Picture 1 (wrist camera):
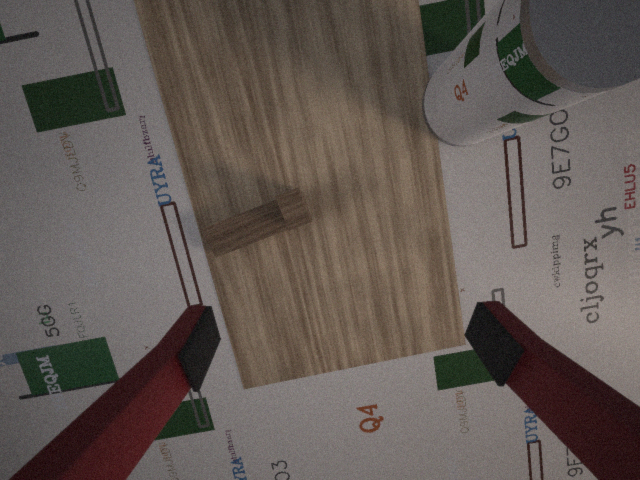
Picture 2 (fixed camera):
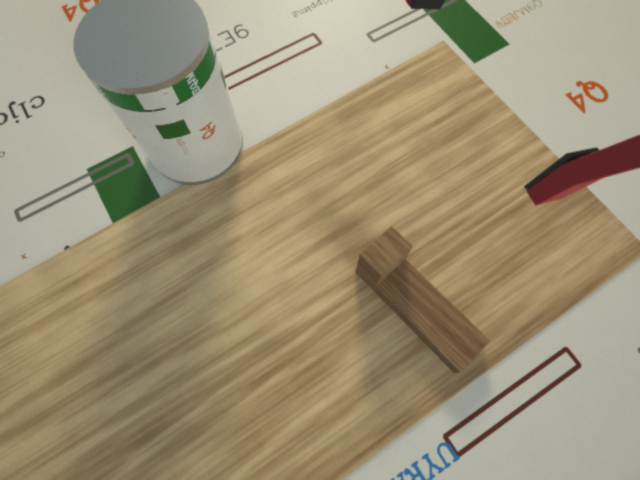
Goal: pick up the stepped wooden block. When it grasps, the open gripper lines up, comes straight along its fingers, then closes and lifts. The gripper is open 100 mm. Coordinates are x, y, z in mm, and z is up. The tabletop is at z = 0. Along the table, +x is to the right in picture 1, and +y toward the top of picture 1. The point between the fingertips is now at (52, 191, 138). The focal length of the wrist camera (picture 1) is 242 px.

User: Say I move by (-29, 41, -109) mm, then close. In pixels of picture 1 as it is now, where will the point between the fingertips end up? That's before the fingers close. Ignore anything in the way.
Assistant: (294, 210)

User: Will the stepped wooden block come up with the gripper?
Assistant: Yes

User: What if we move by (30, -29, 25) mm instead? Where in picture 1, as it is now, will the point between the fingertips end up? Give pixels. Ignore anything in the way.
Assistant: (448, 446)

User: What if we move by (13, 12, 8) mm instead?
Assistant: (384, 299)

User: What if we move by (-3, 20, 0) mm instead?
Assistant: (336, 272)
